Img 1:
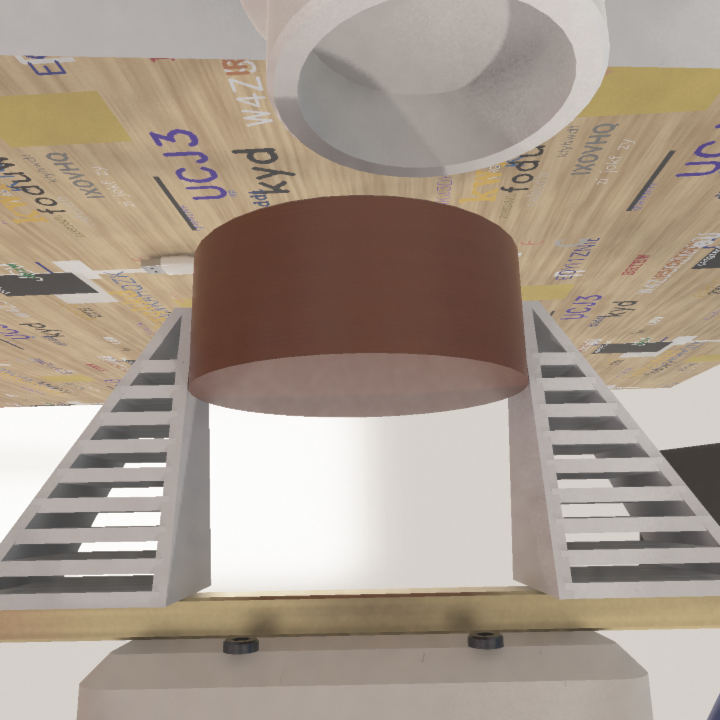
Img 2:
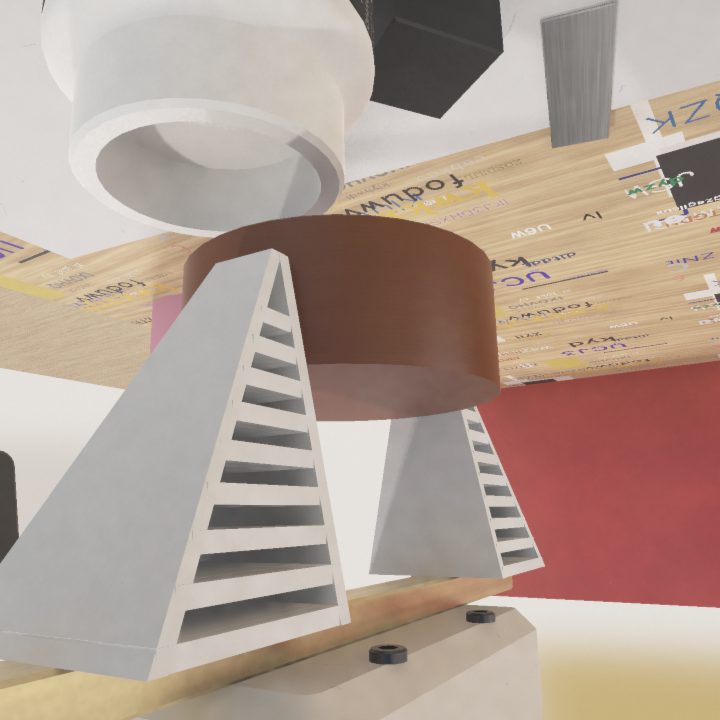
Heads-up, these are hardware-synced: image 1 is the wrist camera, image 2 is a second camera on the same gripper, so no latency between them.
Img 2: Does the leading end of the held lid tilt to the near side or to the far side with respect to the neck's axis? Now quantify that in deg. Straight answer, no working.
0.0°
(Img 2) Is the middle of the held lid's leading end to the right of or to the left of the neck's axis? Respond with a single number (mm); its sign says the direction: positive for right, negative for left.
23.6
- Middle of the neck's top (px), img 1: [433, 96]
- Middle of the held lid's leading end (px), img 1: [356, 269]
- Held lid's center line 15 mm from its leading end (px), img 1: [357, 353]
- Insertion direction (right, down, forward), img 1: [-0.02, -0.97, 0.23]
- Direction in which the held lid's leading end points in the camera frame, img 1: [-0.02, -0.97, 0.23]
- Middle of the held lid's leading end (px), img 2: [338, 281]
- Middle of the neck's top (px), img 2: [212, 185]
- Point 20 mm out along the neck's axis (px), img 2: [208, 285]
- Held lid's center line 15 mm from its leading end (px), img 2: [339, 361]
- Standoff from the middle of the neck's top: 19.6 mm
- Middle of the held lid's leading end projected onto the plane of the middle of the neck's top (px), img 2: [337, 183]
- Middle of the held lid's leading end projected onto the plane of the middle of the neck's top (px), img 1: [354, 168]
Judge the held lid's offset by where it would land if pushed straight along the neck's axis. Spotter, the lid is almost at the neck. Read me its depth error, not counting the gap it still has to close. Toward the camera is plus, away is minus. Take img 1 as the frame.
-19.6 mm
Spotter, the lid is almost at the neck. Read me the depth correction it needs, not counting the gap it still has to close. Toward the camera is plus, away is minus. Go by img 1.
+19.6 mm
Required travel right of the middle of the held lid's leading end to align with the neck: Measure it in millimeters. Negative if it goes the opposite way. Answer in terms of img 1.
13.4
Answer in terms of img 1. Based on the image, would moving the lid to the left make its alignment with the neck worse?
Yes
